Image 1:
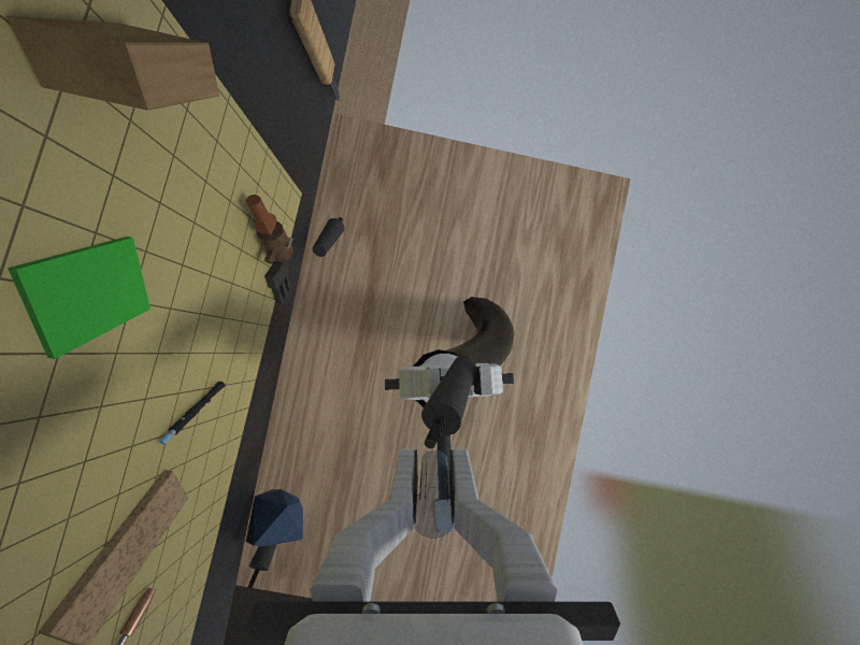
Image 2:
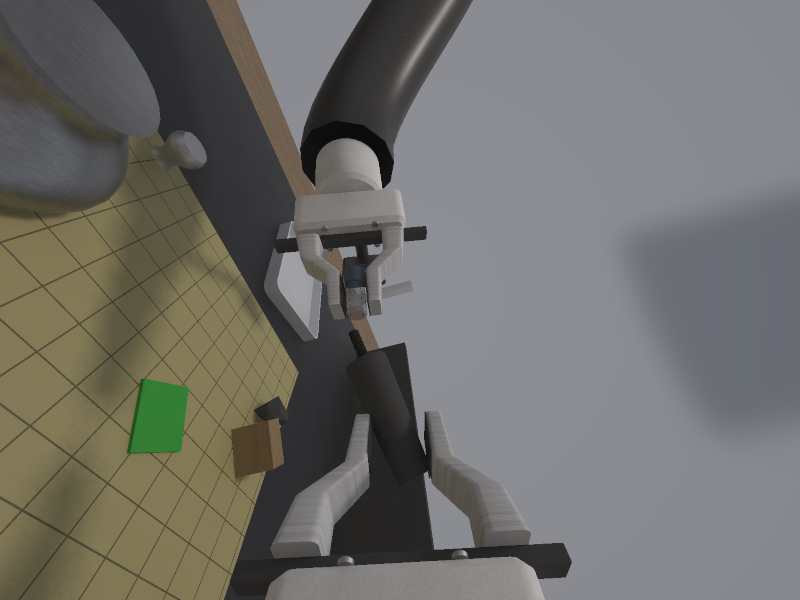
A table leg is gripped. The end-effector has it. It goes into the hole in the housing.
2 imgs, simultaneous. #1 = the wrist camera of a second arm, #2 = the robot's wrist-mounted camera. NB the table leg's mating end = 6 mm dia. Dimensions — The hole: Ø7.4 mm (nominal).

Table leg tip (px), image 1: (429, 444)
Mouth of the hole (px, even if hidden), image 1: (434, 459)
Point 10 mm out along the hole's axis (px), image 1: (434, 443)
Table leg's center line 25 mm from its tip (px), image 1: (443, 413)
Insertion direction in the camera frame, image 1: [-0.02, 0.41, -0.91]
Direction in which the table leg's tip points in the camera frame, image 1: [-0.31, 0.39, -0.87]
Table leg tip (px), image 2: (353, 332)
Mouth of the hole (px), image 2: (357, 315)
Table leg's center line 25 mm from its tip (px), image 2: (369, 371)
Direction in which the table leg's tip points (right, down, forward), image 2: [-0.43, -0.78, 0.46]
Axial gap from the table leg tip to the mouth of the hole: 11.3 mm
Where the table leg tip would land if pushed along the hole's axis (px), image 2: (352, 314)
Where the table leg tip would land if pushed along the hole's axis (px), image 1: (428, 462)
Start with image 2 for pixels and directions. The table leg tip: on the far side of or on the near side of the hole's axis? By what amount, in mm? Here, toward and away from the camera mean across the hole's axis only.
1.7 mm to the near side
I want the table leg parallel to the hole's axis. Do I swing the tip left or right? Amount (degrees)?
17° right
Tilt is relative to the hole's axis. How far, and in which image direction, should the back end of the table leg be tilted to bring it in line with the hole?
17° to the left
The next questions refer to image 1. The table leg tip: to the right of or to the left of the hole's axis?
Left
